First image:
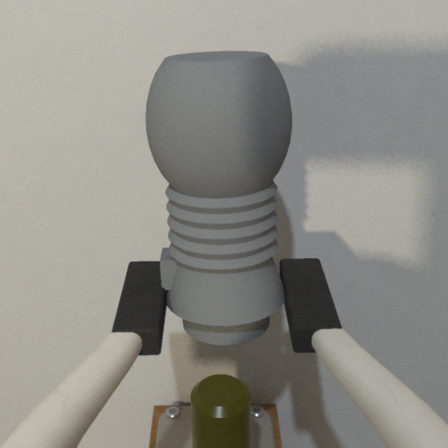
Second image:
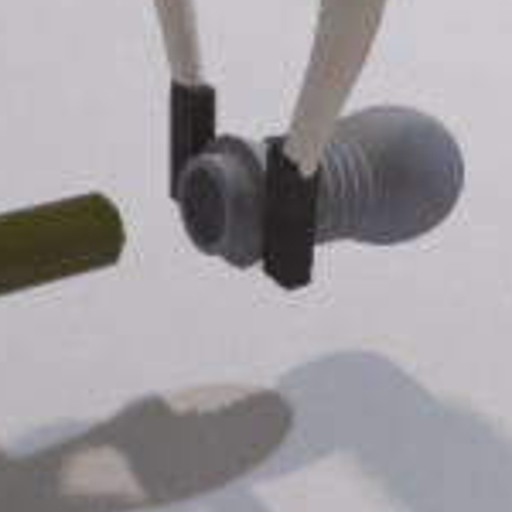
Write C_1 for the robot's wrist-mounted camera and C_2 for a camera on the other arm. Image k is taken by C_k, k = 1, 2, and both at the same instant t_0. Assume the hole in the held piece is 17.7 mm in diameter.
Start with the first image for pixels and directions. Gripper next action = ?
Swing the held piece's rear end 5.2 deg nearer to the camera, pivoting on its leading end. Move the held piece 1.9 mm to the left. Then push it straight on.
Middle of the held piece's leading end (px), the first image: (226, 322)
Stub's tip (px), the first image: (220, 389)
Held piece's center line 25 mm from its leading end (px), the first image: (223, 234)
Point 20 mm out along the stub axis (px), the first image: (219, 328)
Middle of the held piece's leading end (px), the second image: (203, 206)
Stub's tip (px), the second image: (111, 226)
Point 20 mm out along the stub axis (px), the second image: (191, 206)
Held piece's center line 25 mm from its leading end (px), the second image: (292, 191)
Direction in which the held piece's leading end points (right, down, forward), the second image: [-0.80, 0.14, -0.58]
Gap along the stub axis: 22.2 mm
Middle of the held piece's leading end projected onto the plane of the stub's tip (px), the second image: (115, 229)
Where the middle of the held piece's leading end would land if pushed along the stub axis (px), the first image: (227, 390)
